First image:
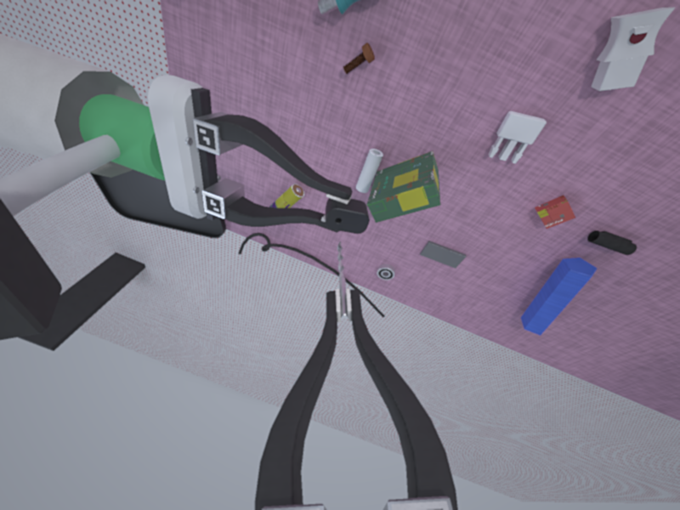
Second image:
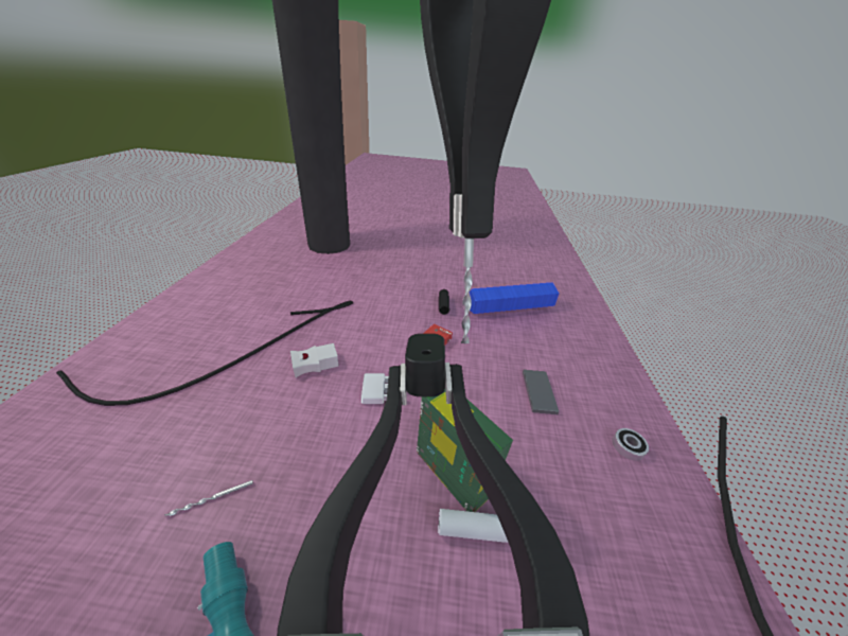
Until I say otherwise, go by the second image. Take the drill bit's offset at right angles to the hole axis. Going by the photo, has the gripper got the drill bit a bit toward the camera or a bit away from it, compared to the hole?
A bit away from the camera, 5.5 mm.

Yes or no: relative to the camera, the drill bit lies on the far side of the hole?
Yes

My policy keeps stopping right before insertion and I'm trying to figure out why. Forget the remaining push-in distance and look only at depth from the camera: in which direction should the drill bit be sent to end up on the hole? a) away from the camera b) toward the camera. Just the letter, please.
b

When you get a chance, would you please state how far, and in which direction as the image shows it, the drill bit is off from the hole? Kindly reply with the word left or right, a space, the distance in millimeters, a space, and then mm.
right 15.9 mm
